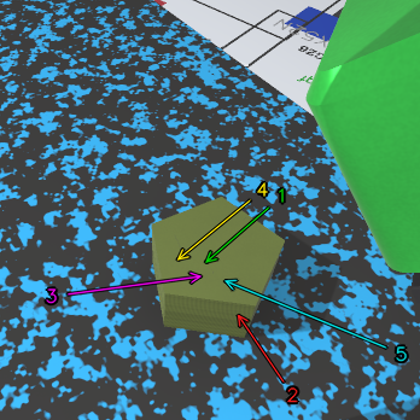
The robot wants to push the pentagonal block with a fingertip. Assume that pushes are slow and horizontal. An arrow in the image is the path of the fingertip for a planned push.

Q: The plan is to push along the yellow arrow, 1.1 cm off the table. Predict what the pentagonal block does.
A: It slides, and turns counterclockwise by about 50° (seen from above).

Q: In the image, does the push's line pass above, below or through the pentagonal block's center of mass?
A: Above it

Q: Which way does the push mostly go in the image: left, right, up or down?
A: left

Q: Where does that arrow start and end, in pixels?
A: From (249, 200) to (178, 259)
